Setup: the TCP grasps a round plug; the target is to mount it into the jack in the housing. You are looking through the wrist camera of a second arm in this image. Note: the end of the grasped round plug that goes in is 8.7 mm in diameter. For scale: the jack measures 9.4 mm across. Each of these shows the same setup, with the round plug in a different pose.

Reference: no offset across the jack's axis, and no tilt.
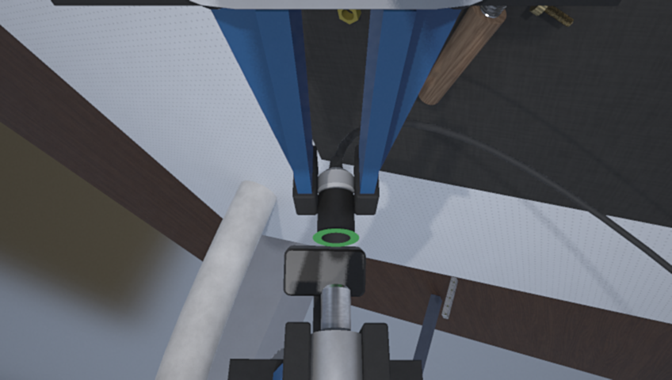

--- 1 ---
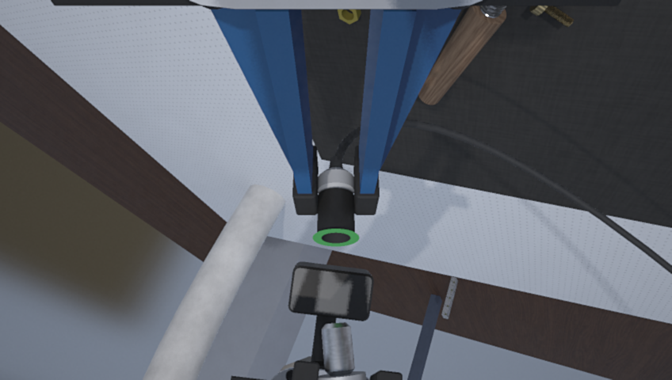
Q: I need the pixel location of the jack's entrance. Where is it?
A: [336, 238]

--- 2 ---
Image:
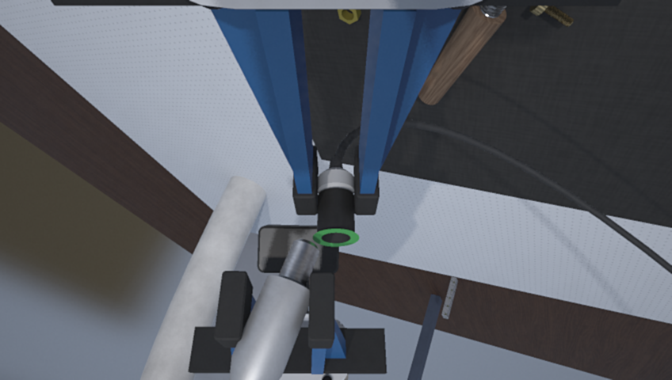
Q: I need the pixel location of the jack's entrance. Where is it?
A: [336, 238]

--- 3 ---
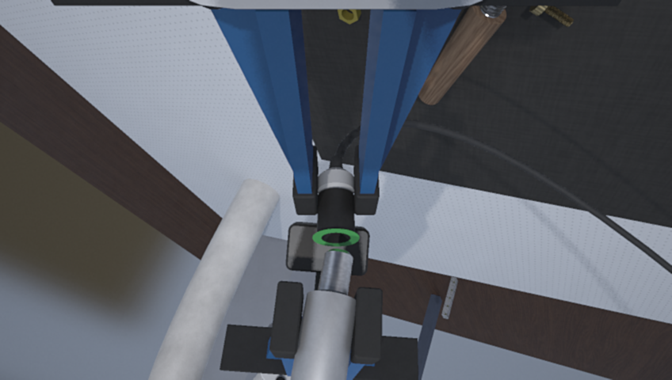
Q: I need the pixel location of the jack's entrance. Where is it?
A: [336, 238]
